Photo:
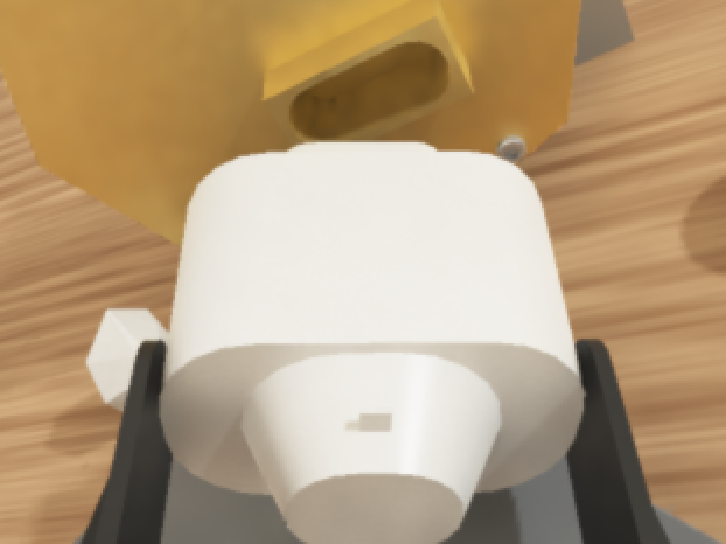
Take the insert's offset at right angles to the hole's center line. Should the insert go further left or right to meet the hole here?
right
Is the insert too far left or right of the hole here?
left
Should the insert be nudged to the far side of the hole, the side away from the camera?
No
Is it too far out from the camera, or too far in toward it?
Too far out from the camera, 4.8 mm.
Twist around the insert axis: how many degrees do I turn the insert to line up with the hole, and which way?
28°, counterclockwise
